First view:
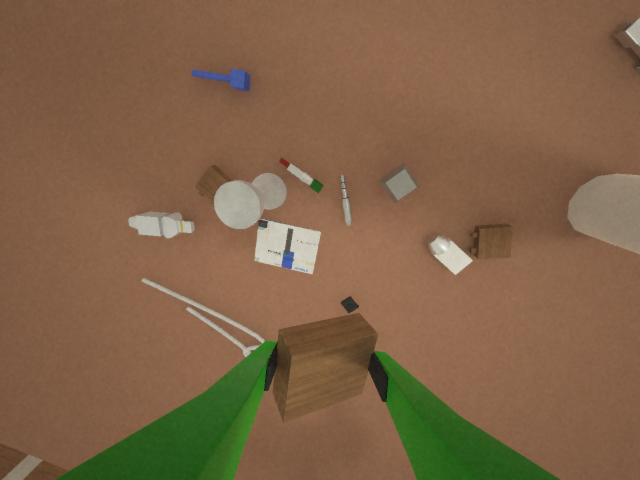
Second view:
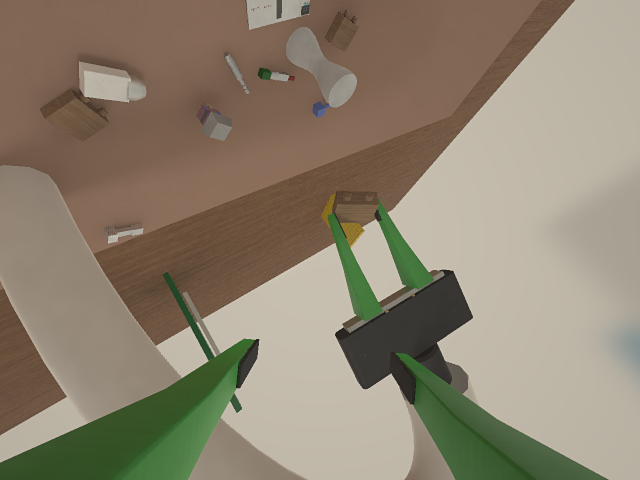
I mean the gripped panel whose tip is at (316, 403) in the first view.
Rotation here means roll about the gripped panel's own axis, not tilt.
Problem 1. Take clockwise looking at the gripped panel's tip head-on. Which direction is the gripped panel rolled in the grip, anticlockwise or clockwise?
Clockwise

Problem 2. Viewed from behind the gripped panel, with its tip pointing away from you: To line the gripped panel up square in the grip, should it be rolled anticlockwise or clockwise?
Clockwise

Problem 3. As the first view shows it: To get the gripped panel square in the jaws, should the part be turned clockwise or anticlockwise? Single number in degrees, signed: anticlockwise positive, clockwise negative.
-28

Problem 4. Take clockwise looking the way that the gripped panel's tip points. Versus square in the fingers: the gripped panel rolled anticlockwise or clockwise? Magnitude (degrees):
28° anticlockwise

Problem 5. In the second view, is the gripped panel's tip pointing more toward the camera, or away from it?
Toward
